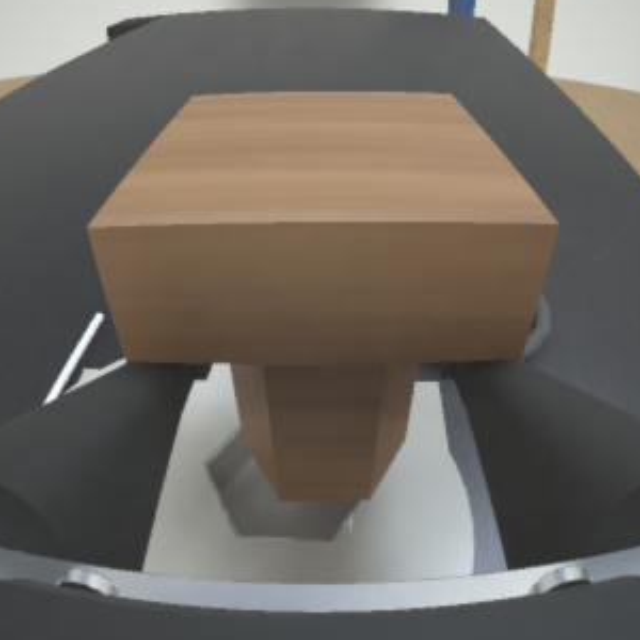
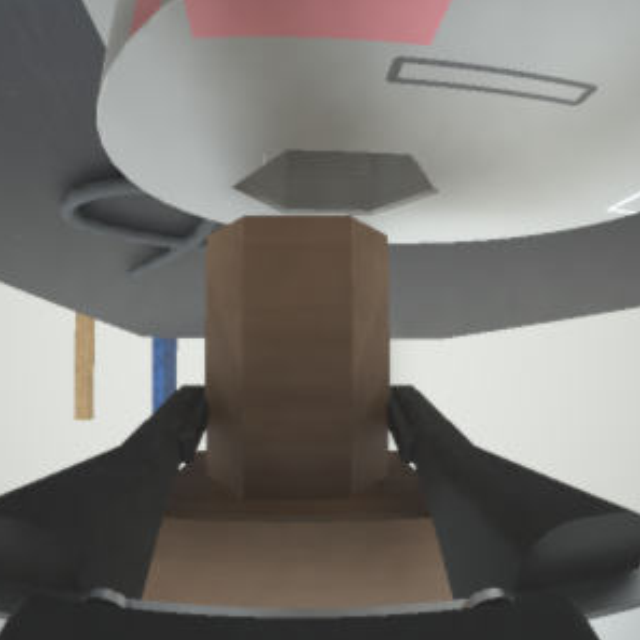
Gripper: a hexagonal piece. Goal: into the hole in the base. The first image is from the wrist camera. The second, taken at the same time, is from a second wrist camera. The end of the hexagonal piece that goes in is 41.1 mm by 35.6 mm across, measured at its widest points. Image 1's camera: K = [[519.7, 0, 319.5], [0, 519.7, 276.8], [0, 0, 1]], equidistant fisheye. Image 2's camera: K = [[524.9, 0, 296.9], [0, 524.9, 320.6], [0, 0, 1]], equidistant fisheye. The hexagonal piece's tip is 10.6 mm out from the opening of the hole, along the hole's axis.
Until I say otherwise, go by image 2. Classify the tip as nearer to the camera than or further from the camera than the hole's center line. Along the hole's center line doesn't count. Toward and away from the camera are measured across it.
Further
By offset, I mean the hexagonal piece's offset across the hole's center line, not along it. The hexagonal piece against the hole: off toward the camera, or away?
away
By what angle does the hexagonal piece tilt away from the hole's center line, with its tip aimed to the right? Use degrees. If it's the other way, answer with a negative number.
0
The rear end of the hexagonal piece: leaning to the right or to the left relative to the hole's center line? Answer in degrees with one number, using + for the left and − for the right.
0
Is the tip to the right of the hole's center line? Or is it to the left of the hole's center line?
Left
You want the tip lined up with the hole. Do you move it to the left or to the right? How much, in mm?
Right, 9.2 mm
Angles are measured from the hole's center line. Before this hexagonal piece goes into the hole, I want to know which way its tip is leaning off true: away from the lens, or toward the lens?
Toward the lens
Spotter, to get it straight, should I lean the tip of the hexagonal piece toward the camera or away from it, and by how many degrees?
Away from the camera, 2°
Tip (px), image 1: x=324, y=441
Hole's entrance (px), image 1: x=289, y=469
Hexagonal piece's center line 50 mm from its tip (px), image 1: x=323, y=277
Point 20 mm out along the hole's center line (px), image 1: x=285, y=425
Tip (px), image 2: x=297, y=234
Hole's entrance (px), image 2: x=337, y=188
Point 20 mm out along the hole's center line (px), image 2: x=339, y=274
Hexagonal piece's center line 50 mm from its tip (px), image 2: x=297, y=458
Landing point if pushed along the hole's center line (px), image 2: x=297, y=190
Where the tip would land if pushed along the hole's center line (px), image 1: x=324, y=463
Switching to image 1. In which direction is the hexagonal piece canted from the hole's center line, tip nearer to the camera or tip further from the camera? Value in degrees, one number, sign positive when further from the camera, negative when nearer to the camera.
-2
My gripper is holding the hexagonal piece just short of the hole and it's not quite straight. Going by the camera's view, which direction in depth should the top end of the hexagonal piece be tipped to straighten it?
Toward the camera
